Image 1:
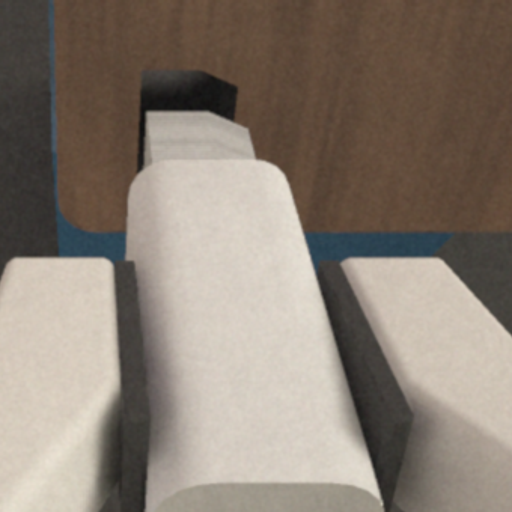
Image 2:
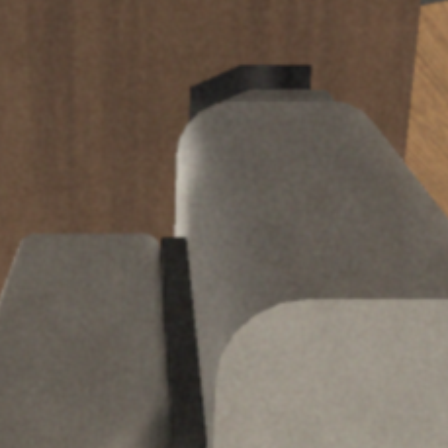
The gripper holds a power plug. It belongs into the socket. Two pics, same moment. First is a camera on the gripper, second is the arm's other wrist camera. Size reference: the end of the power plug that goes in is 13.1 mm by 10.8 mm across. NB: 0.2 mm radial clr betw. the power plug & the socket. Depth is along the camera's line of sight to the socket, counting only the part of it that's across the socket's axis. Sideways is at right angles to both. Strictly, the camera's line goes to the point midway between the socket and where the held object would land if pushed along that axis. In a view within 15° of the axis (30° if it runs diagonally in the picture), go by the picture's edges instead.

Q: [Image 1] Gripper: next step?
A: It's lined up and straight, so guide it straight in.
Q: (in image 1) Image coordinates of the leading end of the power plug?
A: (193, 165)
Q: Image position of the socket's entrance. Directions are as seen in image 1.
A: (186, 123)
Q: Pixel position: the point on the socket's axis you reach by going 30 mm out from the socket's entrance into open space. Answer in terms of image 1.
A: (212, 282)
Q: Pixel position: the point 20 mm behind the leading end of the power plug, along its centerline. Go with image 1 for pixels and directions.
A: (211, 277)
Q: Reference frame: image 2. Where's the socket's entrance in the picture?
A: (247, 137)
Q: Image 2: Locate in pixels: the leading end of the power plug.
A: (258, 164)
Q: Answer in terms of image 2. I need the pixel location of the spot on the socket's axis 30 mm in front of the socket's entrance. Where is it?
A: (288, 244)
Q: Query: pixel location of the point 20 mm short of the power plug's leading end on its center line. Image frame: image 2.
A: (287, 241)
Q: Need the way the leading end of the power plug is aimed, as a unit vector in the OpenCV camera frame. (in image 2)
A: [0.00, -0.43, 0.90]
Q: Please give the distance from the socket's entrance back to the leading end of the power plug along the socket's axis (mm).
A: 9.3
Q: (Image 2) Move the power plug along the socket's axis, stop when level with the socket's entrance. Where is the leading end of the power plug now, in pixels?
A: (248, 137)
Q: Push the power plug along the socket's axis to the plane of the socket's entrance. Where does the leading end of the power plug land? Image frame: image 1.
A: (186, 123)
